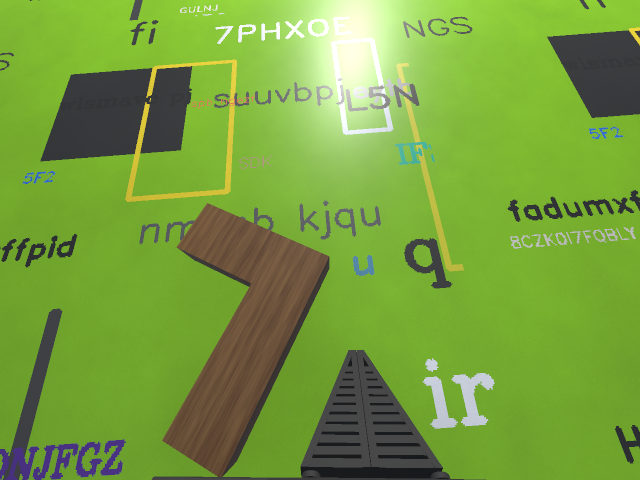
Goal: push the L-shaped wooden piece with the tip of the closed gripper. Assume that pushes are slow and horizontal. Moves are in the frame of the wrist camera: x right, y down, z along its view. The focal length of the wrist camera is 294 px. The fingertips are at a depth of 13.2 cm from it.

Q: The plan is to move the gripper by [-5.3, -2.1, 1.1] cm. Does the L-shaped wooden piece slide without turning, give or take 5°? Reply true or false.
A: true
